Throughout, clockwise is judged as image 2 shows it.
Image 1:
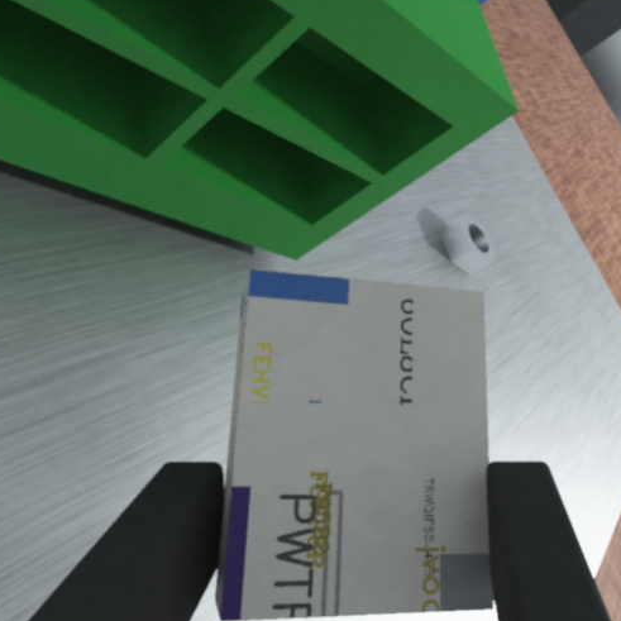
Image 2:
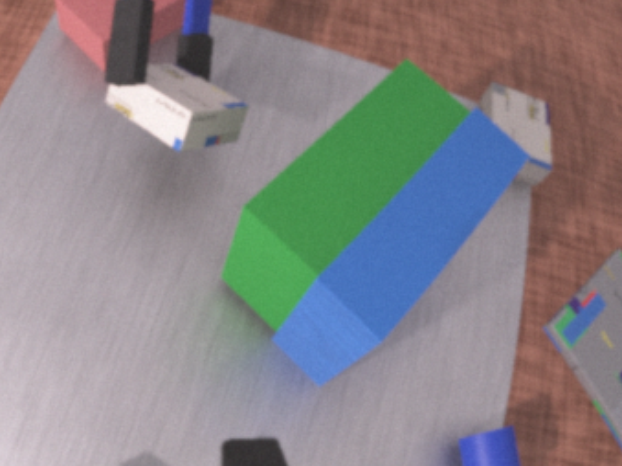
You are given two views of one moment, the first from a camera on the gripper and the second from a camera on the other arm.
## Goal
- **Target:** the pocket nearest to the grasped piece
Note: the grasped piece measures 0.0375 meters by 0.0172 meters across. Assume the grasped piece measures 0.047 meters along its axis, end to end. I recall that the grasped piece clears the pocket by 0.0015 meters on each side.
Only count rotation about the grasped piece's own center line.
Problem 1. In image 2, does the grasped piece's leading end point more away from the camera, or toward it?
toward
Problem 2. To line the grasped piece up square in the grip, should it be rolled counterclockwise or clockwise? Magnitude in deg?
20 degrees clockwise
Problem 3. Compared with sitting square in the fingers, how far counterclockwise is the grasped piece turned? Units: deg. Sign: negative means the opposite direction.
20
